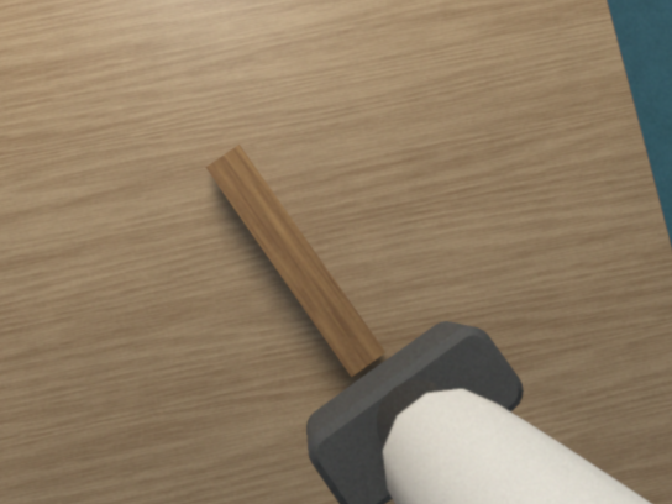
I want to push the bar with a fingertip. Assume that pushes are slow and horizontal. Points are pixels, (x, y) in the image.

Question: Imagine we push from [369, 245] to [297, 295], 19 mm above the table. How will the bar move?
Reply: It slides, and turns clockwise by about 20° (seen from above).
